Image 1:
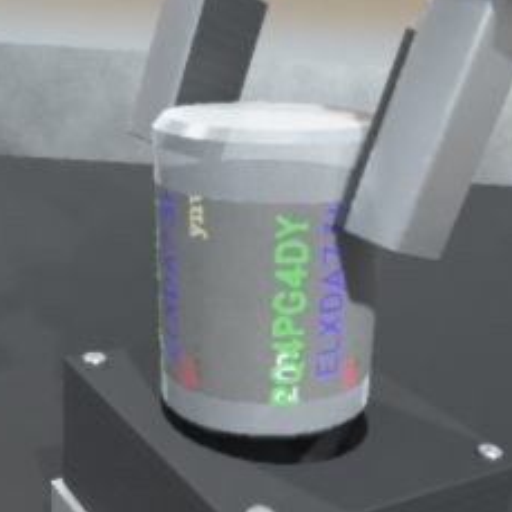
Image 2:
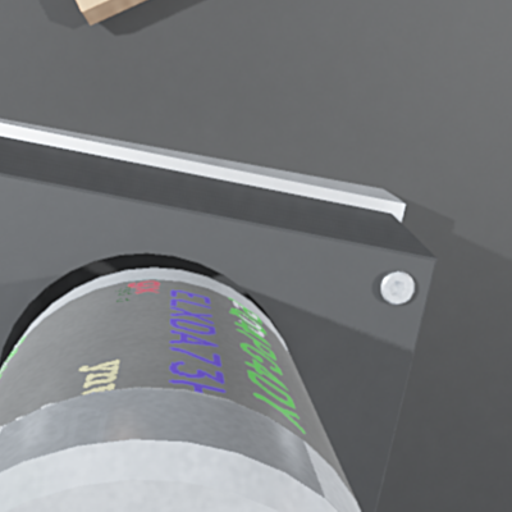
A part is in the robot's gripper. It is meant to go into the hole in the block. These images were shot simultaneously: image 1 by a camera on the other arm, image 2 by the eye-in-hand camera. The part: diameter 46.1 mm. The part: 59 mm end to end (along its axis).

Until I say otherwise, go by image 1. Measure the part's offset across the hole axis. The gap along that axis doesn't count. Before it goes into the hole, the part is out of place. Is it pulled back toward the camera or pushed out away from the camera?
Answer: Pushed out
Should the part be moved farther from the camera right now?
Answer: No
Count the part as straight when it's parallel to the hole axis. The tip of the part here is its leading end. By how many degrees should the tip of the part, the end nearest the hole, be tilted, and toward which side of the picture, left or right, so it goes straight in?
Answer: 6° to the left
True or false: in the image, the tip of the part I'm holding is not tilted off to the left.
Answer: True
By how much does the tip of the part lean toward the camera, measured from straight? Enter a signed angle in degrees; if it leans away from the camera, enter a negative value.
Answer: 2°
